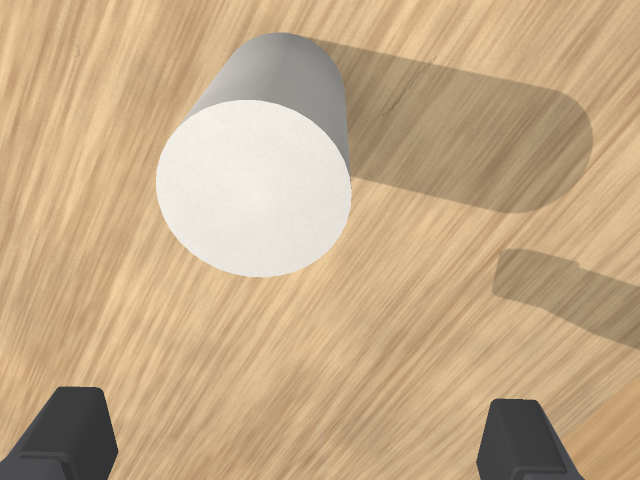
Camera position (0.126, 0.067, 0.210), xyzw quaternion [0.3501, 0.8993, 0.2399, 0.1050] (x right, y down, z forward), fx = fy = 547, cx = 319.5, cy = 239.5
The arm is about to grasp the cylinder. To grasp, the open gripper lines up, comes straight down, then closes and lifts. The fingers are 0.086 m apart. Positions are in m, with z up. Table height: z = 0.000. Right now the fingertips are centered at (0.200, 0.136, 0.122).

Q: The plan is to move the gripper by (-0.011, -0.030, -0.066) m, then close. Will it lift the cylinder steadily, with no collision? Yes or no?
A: Yes

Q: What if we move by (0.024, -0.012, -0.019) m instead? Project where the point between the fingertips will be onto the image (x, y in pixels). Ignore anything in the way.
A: (206, 389)
